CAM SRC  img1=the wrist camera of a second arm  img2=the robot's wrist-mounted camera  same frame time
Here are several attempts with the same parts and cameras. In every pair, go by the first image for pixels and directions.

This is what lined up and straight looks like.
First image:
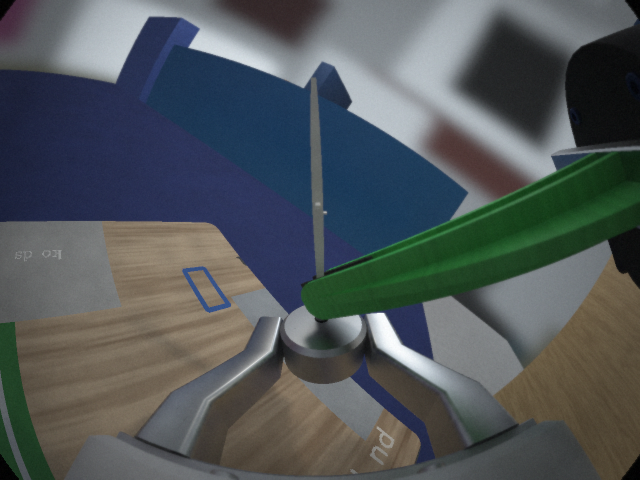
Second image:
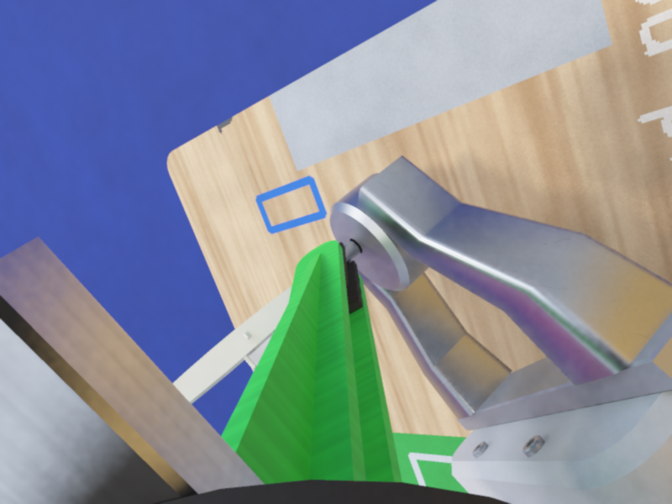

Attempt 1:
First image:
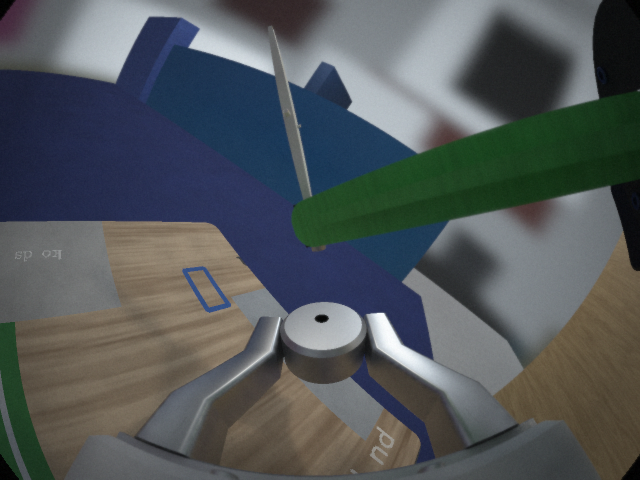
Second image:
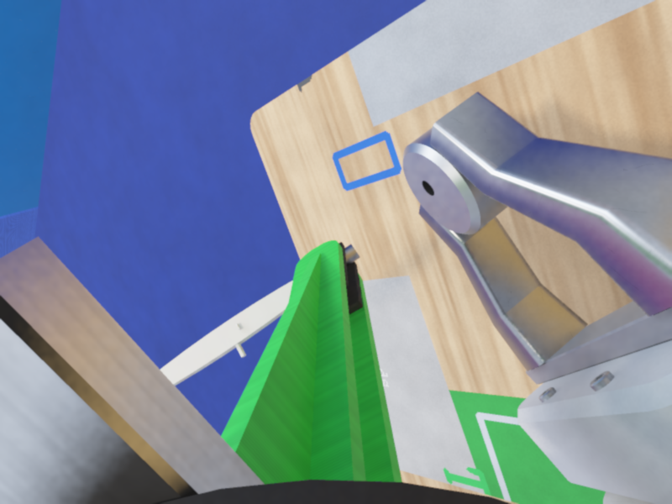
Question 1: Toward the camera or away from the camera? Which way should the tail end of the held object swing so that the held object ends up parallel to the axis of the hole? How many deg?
8° toward

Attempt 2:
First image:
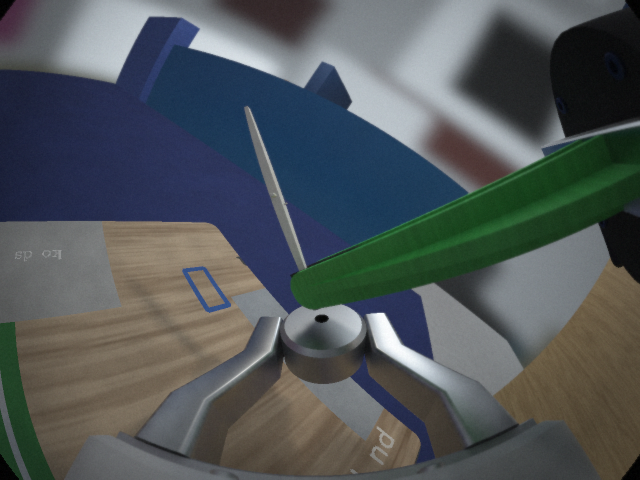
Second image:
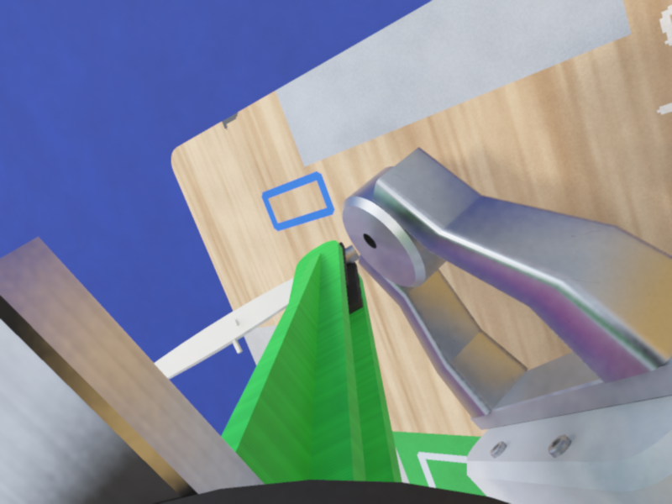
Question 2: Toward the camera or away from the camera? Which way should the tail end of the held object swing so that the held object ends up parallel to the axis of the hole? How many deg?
15° toward

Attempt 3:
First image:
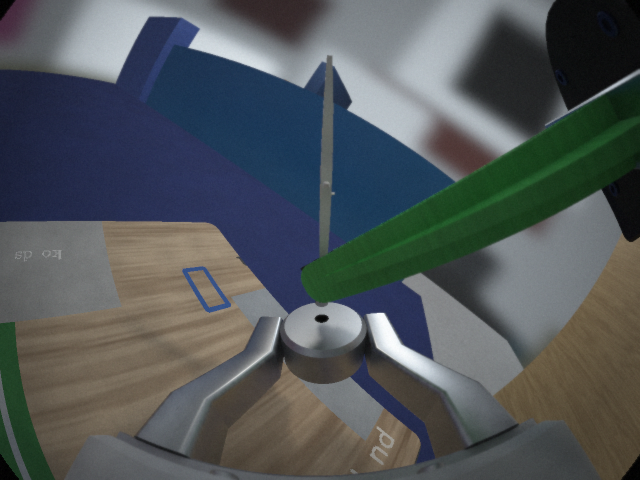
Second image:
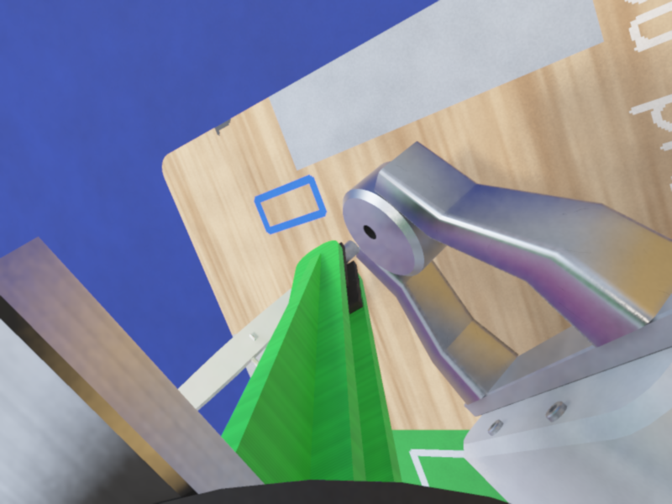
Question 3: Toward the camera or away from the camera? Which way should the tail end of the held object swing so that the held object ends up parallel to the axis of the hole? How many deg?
2° away

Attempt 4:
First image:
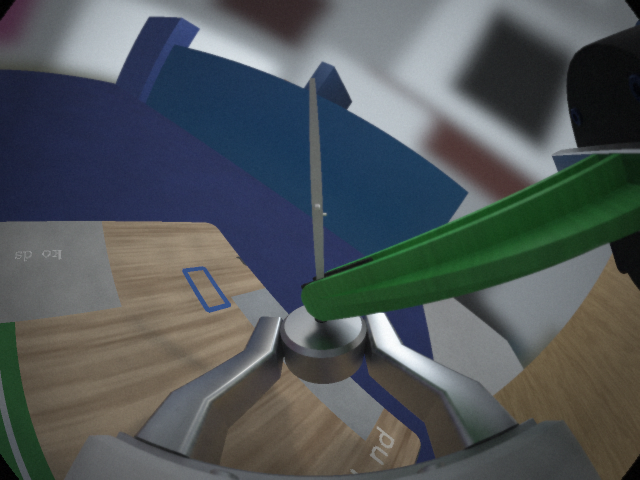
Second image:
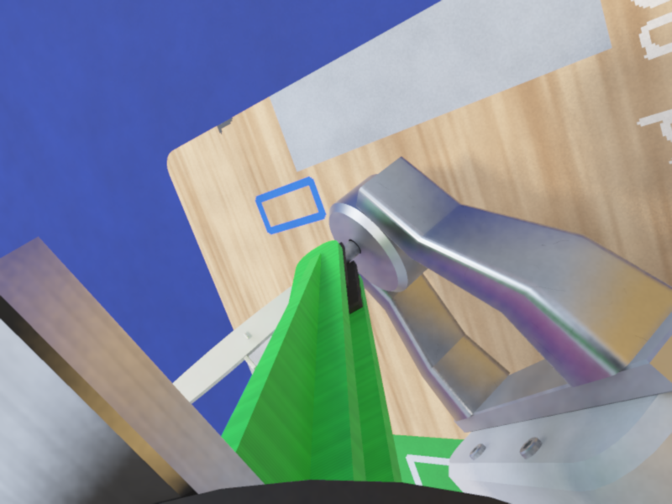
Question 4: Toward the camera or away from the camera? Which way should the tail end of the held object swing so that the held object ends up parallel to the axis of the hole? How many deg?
0°

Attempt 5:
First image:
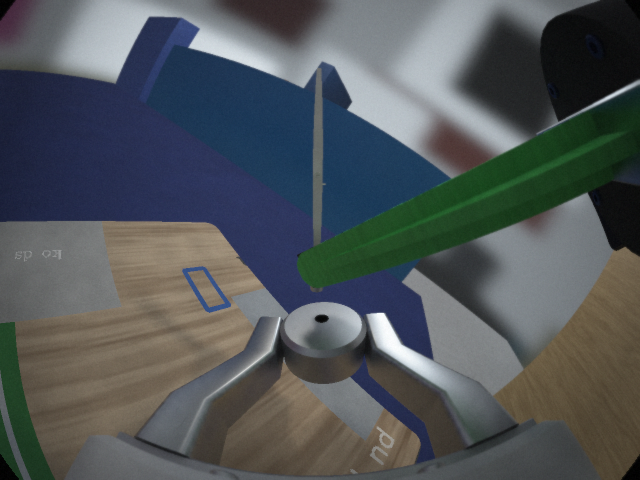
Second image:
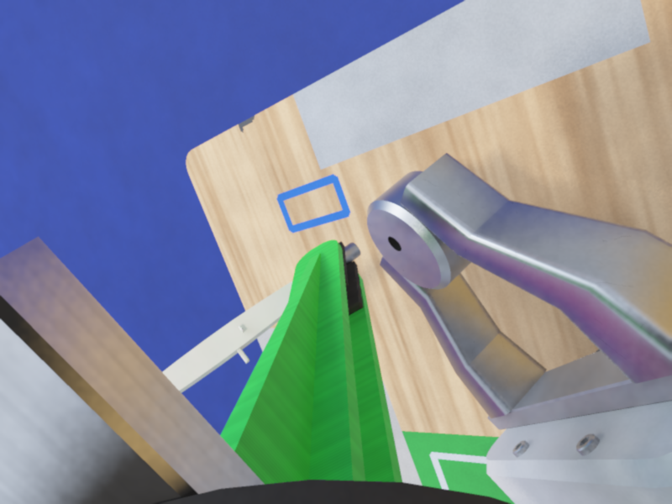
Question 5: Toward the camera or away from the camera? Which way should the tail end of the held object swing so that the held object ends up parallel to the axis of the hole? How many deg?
4° toward
